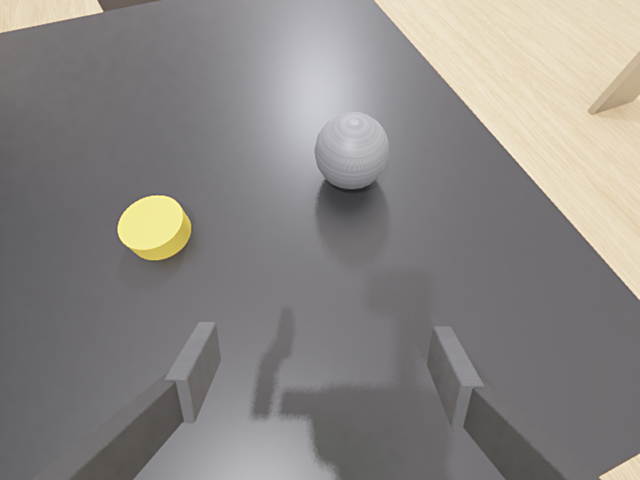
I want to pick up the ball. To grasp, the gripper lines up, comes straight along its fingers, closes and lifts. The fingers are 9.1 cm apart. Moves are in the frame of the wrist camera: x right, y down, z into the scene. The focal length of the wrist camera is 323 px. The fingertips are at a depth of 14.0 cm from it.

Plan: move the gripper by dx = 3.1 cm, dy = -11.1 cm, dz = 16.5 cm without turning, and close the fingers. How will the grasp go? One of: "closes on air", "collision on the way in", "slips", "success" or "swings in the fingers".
success
